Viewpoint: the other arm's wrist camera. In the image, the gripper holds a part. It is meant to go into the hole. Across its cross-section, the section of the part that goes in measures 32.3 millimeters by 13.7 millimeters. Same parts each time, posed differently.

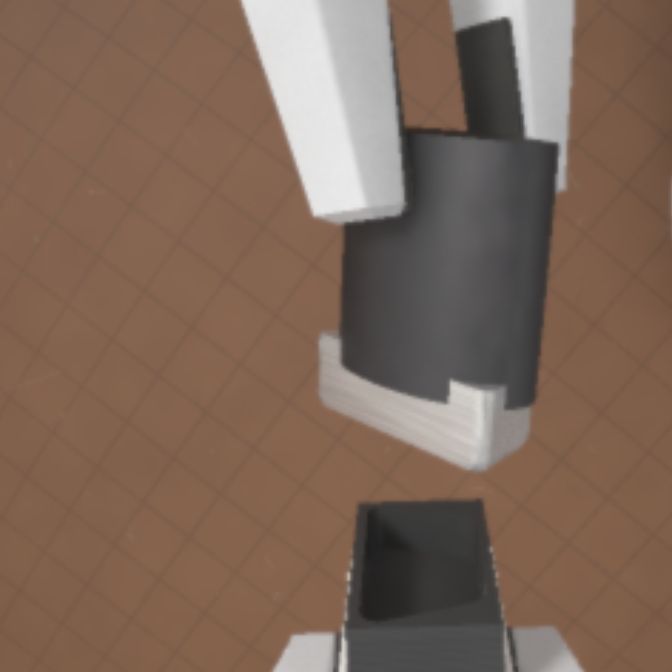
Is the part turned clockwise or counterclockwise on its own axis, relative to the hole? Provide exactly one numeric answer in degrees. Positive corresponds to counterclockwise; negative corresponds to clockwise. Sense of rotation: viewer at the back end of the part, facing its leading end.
+40
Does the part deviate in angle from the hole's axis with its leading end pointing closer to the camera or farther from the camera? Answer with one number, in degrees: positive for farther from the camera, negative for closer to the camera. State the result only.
0
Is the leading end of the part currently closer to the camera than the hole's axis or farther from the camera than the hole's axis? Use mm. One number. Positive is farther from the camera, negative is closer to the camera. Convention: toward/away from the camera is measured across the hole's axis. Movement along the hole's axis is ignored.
+4
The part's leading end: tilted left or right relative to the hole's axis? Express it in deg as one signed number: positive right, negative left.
-5
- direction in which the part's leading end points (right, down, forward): [-0.06, 0.91, 0.41]

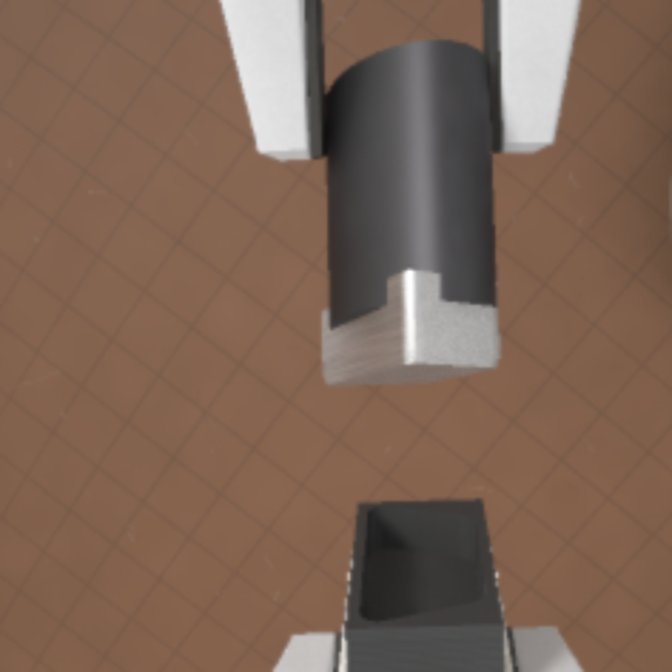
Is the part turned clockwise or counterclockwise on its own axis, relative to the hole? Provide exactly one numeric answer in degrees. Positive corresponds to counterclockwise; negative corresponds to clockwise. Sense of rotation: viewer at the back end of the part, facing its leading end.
+22
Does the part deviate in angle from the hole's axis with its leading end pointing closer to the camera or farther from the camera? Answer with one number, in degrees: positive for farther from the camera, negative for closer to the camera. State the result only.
-21
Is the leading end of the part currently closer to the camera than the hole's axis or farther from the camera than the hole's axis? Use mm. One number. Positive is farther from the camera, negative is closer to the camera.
-1
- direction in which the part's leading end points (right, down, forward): [0.03, 1.00, 0.07]

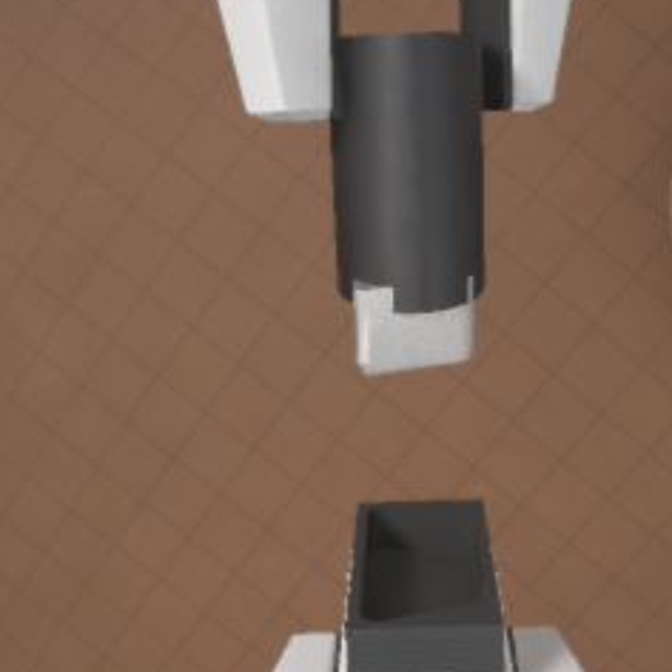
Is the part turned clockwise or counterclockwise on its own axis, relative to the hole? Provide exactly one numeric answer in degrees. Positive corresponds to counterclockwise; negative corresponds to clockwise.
+2
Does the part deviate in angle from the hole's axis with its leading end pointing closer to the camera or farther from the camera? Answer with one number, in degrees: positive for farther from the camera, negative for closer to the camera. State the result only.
+2
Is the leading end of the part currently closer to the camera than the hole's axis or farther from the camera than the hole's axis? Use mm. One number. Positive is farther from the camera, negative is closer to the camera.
+5
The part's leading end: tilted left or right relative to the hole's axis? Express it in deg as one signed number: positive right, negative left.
0
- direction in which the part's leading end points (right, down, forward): [0.03, 0.90, 0.44]

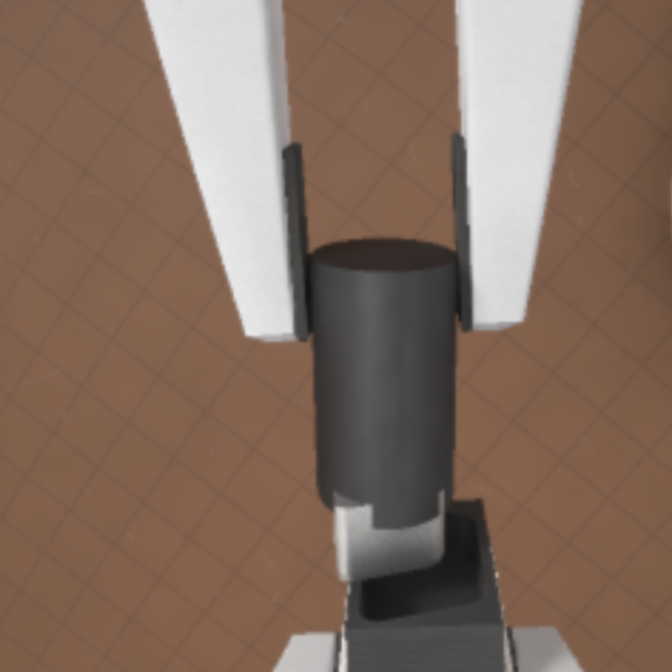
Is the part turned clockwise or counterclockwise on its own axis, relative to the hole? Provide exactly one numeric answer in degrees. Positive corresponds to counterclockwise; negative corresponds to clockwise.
+4
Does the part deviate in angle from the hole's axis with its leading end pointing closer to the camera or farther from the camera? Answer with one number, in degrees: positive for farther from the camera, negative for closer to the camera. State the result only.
-1
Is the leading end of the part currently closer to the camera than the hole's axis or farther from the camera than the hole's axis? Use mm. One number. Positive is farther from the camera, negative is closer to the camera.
+5
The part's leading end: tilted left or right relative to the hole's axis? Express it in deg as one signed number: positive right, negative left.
-2
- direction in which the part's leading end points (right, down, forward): [-0.01, 0.92, 0.39]

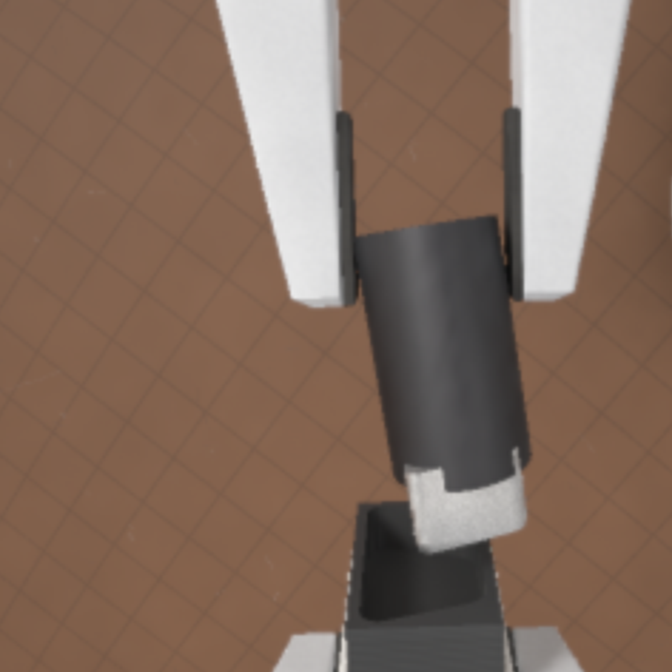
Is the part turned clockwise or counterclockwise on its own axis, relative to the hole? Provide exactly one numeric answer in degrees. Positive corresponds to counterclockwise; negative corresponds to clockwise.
0
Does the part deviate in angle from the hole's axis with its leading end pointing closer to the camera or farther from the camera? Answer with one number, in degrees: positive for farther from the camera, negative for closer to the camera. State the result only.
-8
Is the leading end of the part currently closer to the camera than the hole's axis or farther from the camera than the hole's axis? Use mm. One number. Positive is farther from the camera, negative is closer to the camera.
+2
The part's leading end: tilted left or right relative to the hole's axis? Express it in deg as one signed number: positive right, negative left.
+8
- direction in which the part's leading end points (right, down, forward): [0.16, 0.94, 0.29]

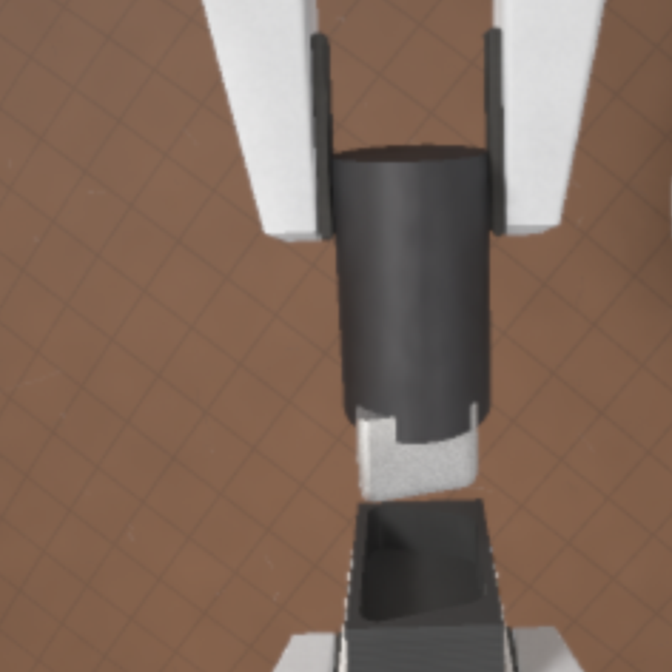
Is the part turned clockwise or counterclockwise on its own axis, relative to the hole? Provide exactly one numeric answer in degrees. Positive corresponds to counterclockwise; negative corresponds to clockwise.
0
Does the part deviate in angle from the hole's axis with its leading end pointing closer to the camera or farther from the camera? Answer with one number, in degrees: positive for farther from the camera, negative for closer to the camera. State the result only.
0
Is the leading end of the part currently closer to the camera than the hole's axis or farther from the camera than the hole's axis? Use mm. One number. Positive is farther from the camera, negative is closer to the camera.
0
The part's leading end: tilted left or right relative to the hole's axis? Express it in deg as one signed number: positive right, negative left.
0
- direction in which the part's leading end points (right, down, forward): [0.03, 0.91, 0.42]

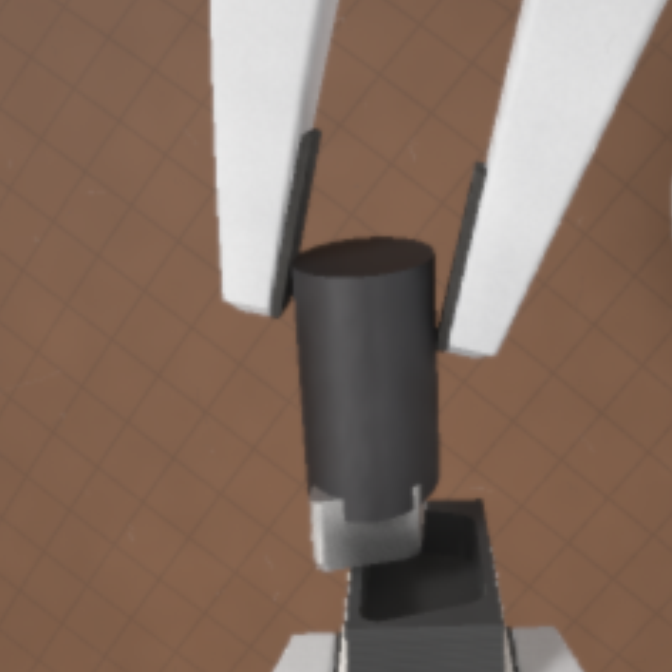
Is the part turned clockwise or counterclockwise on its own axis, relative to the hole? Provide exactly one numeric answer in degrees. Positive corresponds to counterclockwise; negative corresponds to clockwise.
-3
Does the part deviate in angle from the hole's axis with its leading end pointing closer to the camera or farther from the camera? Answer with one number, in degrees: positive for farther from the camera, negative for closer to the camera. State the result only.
0
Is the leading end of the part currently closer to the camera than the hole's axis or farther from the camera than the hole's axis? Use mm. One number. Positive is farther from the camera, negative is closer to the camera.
+10
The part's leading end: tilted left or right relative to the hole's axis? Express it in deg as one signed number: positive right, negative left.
0
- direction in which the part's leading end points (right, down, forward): [0.03, 0.91, 0.42]

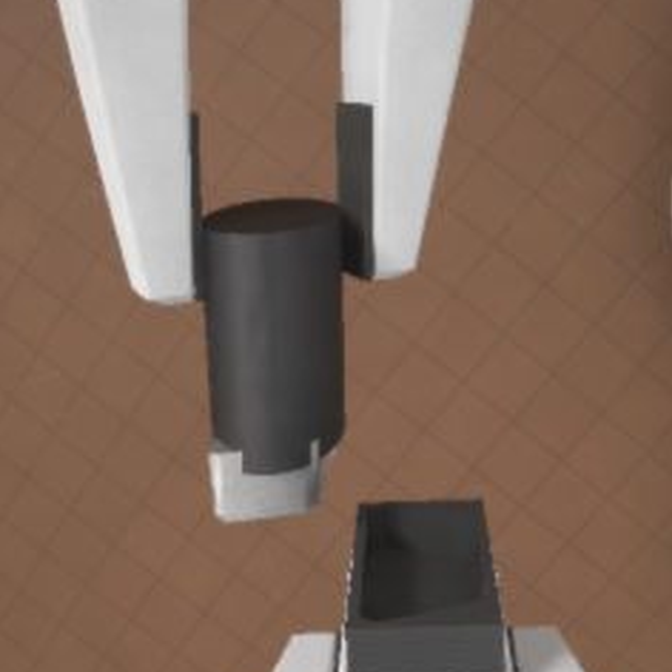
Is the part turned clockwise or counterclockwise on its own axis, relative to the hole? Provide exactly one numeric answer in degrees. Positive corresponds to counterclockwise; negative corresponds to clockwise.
-2
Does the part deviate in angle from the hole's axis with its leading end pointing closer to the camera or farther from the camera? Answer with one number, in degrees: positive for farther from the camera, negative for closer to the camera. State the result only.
+2
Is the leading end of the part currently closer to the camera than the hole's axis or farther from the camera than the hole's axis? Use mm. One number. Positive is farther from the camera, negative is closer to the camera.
+15
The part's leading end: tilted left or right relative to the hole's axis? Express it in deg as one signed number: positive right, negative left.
-2
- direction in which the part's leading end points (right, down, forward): [-0.01, 0.90, 0.44]
